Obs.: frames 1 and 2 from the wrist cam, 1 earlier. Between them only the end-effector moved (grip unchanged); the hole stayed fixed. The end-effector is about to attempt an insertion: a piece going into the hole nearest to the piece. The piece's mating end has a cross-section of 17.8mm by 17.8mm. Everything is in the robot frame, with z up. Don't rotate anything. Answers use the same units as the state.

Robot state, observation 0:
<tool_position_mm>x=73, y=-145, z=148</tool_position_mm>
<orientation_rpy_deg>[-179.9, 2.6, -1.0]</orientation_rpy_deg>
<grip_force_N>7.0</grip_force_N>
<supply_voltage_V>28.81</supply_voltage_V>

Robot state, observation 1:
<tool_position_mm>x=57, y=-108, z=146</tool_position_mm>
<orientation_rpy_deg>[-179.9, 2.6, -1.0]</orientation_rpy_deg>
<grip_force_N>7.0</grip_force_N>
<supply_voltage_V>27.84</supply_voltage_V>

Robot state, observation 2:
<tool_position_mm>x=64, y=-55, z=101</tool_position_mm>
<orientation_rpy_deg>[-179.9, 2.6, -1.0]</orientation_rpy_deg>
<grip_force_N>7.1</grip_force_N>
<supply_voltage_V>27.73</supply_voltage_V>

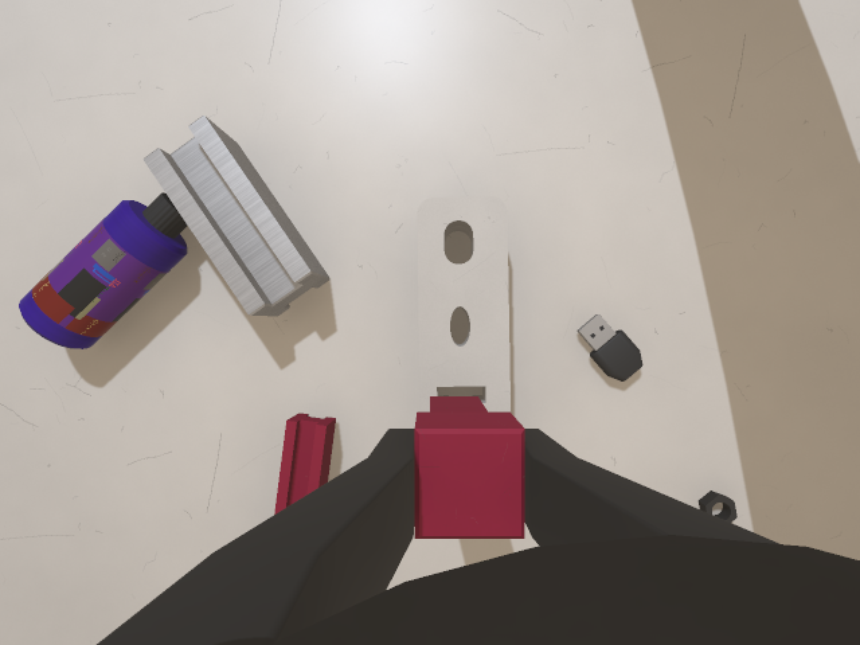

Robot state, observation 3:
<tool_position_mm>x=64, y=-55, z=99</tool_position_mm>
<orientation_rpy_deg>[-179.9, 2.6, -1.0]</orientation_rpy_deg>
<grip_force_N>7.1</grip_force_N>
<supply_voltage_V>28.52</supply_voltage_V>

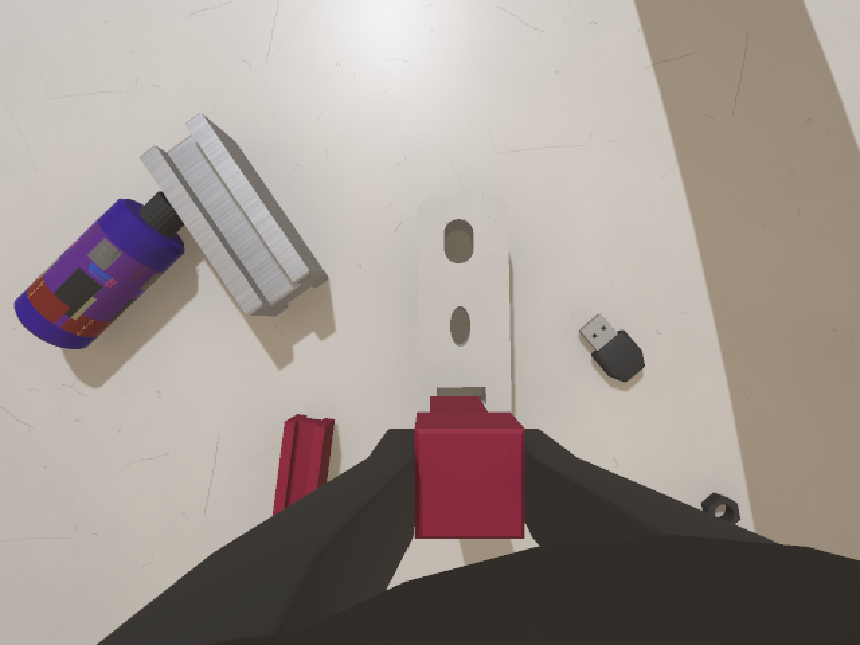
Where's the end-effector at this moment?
x=64, y=-55, z=99

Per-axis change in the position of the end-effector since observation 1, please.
x=7, y=53, z=-47

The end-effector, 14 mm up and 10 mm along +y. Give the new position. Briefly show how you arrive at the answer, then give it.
Now at x=64, y=-55, z=99
Move by x=0, y=10, z=14
x: 64 + 0 = 64
y: -55 + 10 = -45
z: 99 + 14 = 113
So: x=64, y=-45, z=113
